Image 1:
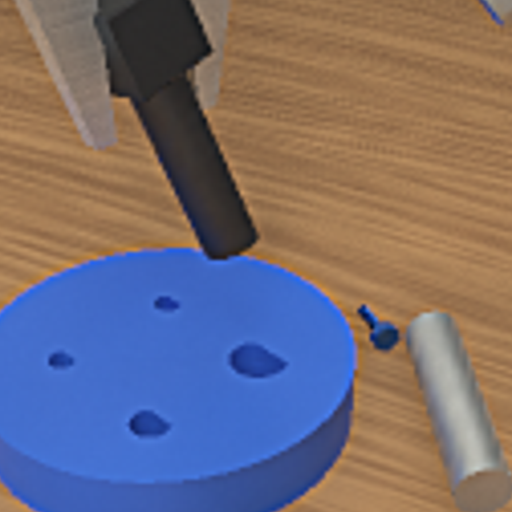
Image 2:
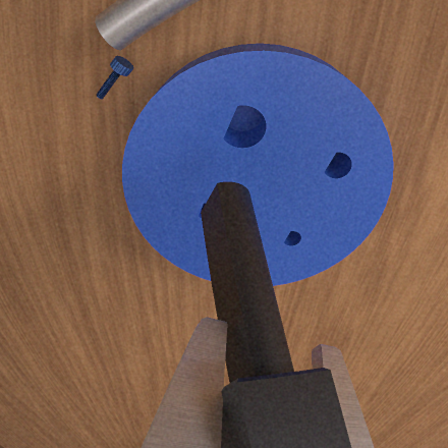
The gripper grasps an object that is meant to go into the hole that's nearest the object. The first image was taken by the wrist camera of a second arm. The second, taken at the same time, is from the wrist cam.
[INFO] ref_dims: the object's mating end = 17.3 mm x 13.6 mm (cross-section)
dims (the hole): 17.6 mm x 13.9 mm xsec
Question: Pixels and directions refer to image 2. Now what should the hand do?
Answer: Tilt the object's back end 10° to the left and 18° nearer to the camera, pivoting on its tip. Move the object 6 mm to the right and 11 mm nearer to the camera. Then push it straight in.
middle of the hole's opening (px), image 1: (258, 359)
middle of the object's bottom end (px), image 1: (231, 241)
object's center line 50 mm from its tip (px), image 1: (163, 95)
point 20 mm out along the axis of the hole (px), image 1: (258, 304)
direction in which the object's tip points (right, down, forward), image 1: [0.30, 0.65, 0.70]
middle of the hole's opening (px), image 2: (242, 127)
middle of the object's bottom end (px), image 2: (223, 200)
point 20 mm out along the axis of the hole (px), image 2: (242, 148)
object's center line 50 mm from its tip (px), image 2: (255, 359)
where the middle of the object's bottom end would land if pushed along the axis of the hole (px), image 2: (226, 153)
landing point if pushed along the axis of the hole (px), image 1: (233, 339)
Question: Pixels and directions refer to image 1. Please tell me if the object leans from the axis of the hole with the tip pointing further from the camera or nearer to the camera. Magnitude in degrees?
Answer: further, 1°
